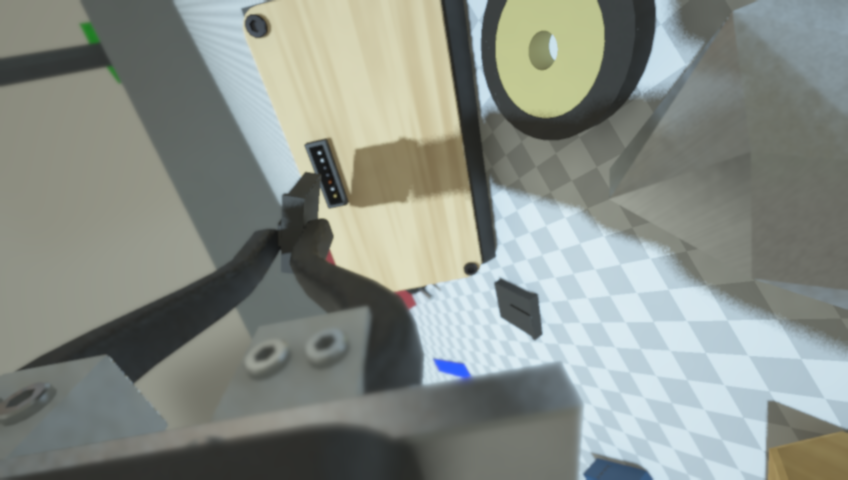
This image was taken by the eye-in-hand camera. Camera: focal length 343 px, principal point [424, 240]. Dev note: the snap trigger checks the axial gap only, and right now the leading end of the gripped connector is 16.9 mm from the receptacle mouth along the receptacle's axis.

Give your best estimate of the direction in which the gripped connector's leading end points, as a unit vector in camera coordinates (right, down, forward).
[-0.06, -0.48, 0.88]
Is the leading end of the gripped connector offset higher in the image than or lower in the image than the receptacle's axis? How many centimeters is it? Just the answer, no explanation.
0.48 cm lower
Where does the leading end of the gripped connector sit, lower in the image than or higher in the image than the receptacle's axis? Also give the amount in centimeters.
0.48 cm lower
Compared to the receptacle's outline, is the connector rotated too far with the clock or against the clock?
with
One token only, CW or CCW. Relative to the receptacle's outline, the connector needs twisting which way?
CCW
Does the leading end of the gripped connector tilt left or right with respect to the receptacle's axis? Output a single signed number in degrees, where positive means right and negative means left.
-2.2
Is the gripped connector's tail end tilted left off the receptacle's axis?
no
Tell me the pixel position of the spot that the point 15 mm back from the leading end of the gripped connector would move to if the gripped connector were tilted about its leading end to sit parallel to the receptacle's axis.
[298, 223]
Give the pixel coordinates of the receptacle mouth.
[326, 176]
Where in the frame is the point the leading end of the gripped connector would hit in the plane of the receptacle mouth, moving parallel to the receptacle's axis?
[322, 188]
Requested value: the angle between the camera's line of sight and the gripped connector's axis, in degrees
26.5
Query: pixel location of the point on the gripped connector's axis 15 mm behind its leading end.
[300, 223]
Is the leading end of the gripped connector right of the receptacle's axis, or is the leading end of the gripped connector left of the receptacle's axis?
left
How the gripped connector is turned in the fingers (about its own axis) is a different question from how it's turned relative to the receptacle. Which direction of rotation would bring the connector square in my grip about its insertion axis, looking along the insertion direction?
Counterclockwise
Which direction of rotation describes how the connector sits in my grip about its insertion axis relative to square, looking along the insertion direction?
Clockwise
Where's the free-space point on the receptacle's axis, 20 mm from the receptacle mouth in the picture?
[313, 195]
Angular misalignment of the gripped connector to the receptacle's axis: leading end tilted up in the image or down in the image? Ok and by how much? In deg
0.4 deg down
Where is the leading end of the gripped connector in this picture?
[311, 204]
